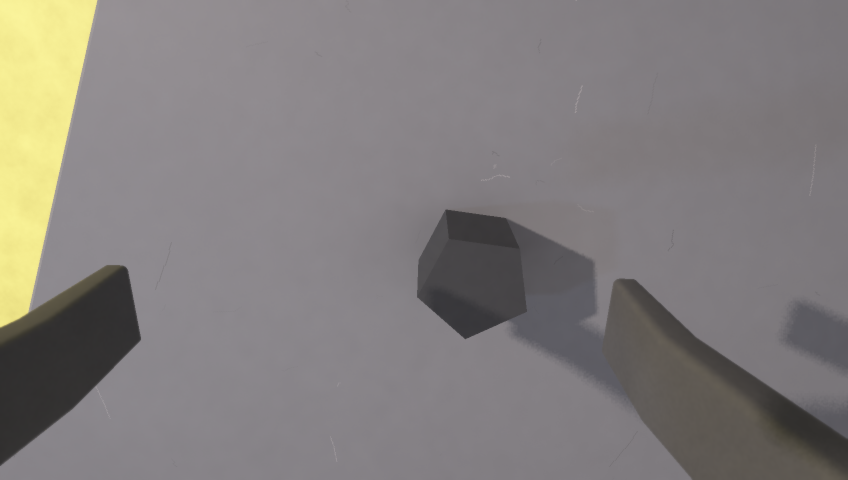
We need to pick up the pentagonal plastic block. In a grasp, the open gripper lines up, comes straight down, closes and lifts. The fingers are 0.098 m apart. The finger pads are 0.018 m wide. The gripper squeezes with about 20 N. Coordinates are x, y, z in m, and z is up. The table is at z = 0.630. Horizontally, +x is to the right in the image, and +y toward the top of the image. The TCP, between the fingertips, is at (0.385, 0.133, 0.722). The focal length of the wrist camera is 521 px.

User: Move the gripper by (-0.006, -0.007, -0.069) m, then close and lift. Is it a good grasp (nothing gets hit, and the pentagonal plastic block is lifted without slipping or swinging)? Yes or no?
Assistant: No

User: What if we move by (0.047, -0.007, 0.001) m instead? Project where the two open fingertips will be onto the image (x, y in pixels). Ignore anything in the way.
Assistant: (362, 338) and (828, 350)

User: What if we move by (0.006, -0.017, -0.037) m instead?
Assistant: (235, 298) and (579, 307)
